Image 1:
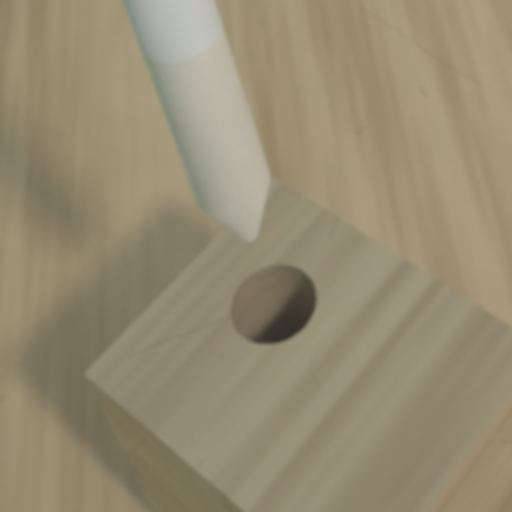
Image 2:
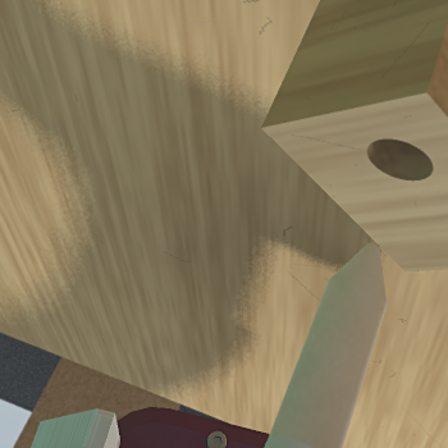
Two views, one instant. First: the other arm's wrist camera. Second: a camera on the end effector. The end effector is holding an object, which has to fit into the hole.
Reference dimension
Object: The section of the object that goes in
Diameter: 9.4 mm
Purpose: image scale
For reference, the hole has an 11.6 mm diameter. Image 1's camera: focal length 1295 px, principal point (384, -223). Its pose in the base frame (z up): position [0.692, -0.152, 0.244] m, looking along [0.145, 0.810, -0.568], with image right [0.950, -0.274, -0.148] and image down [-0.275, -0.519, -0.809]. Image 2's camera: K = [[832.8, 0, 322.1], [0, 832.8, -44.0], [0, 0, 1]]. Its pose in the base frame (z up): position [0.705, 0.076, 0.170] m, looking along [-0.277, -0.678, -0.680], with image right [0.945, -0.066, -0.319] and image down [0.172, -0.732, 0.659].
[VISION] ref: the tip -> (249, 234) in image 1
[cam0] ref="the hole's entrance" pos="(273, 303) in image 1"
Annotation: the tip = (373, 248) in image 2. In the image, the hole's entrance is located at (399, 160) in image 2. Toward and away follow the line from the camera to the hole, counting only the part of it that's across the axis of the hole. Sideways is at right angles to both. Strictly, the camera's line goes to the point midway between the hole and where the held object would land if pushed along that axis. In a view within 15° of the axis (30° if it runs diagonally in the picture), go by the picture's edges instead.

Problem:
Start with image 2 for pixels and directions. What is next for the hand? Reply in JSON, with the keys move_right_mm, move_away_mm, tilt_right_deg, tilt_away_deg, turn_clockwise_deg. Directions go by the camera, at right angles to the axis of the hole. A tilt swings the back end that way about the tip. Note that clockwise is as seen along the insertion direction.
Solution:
{"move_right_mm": -0.1, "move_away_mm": -0.9, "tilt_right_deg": 2, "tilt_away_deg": 7, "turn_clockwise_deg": 0}
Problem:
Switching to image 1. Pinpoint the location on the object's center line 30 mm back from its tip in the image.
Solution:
(186, 49)
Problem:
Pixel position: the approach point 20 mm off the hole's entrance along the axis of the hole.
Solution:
(241, 209)
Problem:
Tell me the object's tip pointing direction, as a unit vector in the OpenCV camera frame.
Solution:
[0.19, 0.86, 0.47]
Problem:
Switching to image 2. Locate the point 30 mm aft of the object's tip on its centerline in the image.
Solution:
(306, 440)
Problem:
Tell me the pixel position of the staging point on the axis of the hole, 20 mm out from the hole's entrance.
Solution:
(366, 268)
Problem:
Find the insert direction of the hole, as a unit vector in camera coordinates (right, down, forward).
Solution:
[0.32, -0.66, 0.68]
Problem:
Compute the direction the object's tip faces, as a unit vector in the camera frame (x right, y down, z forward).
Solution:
[0.33, -0.57, 0.75]
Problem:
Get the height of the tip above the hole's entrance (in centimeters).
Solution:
1.61 cm
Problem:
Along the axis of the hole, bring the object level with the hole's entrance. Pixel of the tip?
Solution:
(399, 163)
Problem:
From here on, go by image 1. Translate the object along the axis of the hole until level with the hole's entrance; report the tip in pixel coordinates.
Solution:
(274, 309)
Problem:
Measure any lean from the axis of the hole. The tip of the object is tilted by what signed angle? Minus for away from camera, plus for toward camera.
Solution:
+7°
